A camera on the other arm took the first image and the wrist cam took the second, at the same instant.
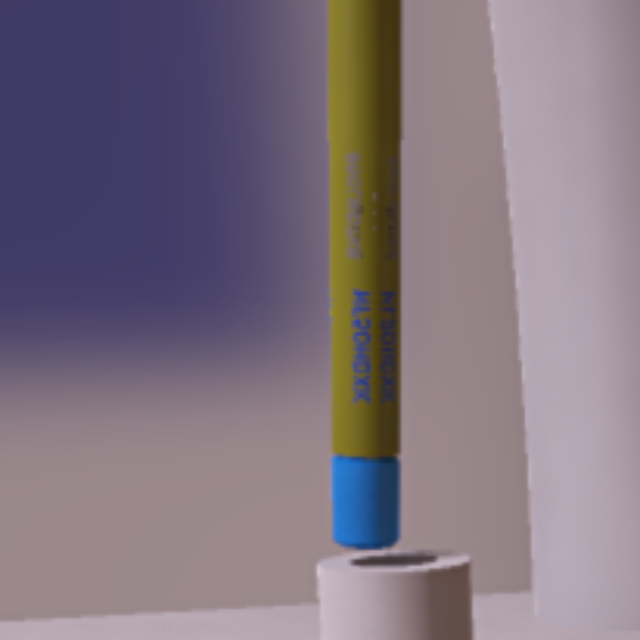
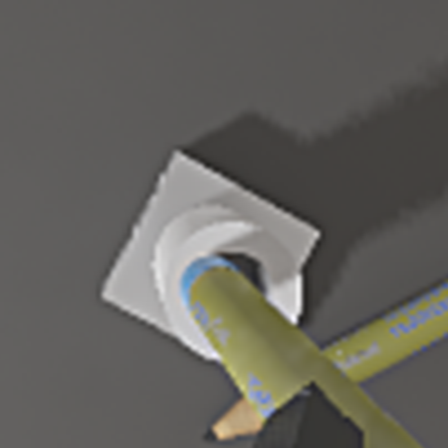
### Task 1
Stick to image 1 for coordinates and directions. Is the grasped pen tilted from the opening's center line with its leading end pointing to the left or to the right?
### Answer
left
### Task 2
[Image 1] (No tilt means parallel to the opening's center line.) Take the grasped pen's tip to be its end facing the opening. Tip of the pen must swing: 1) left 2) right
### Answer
2
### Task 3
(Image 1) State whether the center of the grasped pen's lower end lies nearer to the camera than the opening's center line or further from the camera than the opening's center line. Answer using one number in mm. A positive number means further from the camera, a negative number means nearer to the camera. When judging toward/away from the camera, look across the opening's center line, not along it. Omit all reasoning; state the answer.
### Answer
1
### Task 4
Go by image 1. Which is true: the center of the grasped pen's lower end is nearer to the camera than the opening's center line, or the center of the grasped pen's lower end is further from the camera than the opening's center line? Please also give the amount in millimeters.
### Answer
further, 1 mm
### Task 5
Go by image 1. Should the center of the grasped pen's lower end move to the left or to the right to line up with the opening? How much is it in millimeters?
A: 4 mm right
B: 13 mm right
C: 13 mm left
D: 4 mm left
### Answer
A
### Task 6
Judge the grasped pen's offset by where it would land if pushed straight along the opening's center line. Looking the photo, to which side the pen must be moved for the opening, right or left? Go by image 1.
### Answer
Right
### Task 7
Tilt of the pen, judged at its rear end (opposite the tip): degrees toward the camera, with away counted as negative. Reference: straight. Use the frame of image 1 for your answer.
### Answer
2°
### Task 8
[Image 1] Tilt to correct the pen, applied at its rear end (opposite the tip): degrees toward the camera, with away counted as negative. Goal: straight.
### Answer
-2°
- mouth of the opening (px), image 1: (394, 560)
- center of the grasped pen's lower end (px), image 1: (366, 544)
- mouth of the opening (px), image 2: (233, 292)
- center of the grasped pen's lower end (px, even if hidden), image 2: (209, 286)
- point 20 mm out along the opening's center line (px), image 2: (243, 306)
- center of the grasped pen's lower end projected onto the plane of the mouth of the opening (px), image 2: (208, 284)
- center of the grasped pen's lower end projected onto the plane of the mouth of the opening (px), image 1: (367, 560)
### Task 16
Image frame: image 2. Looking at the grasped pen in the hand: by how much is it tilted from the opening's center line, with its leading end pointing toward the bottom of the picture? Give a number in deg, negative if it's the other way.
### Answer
-2
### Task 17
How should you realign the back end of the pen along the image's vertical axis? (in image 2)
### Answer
Tilt it up
